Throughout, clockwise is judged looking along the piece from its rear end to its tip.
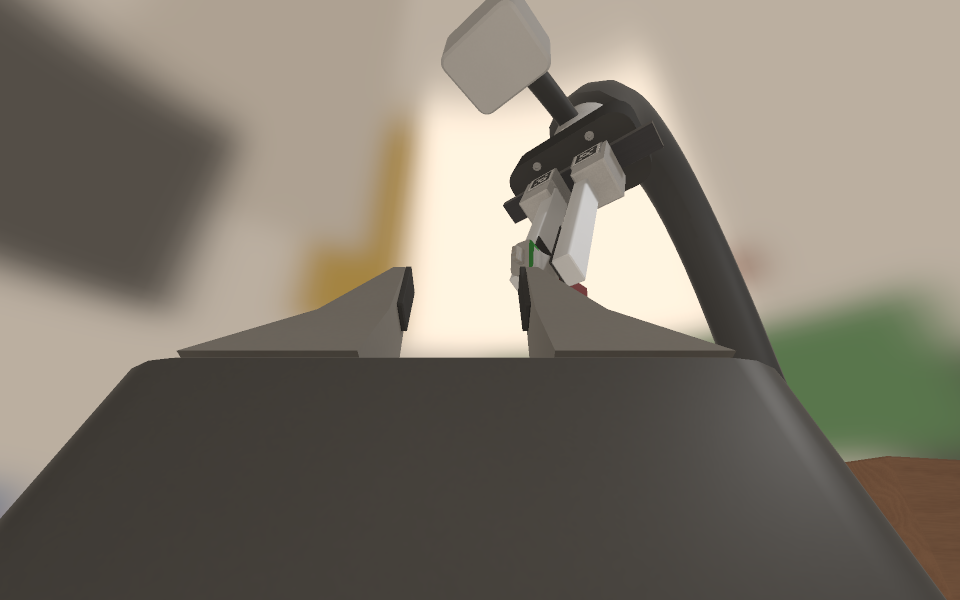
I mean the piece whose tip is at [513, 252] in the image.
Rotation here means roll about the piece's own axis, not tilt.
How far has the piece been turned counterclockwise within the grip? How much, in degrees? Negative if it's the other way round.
7
